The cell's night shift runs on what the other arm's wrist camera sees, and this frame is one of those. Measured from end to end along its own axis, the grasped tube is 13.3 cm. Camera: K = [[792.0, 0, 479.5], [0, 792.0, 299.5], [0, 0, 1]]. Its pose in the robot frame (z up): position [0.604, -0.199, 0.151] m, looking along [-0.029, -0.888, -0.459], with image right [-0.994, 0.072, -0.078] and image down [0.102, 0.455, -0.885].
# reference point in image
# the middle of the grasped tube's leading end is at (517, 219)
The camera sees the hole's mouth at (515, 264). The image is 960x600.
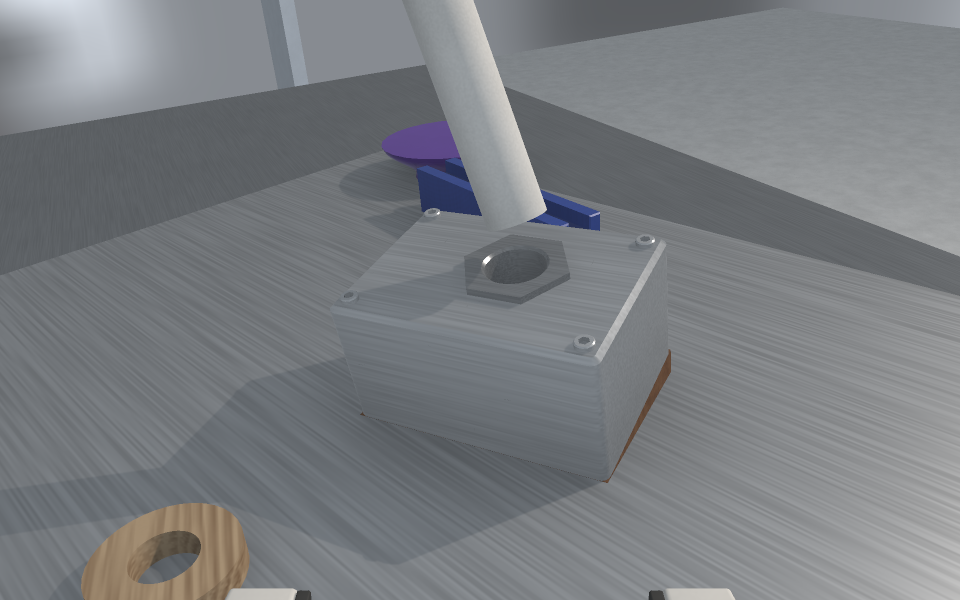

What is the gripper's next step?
Swing the grasped tube's rear end 11° right and 21° toward the camera, pivoting on its tip. Move the grasped tube 2.5 mm left and 4.2 mm toward the camera. Then guide it straight in.
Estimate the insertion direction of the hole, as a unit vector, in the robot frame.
[-0.09, -0.13, -0.99]
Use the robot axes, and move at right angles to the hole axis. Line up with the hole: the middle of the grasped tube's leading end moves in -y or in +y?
+y
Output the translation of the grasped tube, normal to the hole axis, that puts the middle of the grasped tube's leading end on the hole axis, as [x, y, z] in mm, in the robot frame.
[2.7, 4.0, -0.8]
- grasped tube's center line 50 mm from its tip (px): (456, 52)
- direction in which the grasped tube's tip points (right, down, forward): [0.35, 0.91, 0.23]
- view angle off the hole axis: 57°
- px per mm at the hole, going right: 3.4
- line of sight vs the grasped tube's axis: 81°
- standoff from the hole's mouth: 12.4 mm
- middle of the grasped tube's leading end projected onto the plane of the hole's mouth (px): (522, 255)
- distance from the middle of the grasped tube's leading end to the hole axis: 4.9 mm
